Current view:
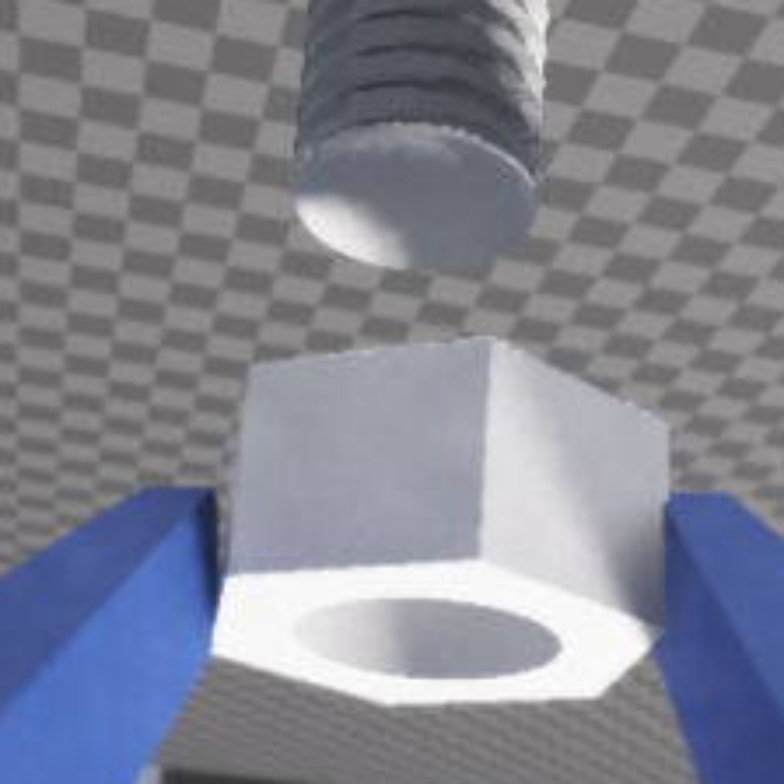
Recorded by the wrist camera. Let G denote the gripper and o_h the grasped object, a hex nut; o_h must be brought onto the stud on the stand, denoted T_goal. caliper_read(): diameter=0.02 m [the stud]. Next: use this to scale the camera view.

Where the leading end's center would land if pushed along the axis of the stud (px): (451, 283)
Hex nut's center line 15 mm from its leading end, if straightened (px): (429, 617)
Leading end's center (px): (440, 440)
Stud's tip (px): (413, 210)
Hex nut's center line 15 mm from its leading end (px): (429, 617)
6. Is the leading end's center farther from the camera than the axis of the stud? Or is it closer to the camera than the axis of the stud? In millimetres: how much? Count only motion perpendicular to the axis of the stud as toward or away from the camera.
Farther, 11 mm
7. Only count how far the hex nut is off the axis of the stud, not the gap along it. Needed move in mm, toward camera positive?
11 mm
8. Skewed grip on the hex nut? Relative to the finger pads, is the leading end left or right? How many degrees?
Right, 2°
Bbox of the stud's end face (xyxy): [297, 141, 529, 270]
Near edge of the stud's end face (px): (416, 142)
